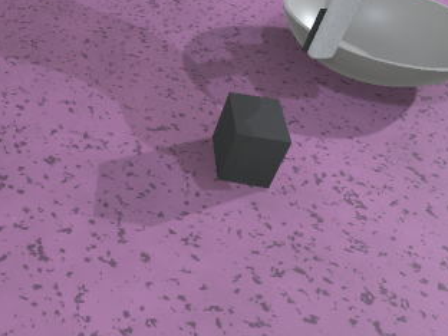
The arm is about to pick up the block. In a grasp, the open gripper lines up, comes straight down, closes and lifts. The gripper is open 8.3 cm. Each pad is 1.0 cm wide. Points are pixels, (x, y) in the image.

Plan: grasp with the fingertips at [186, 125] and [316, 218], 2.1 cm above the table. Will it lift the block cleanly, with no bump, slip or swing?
No
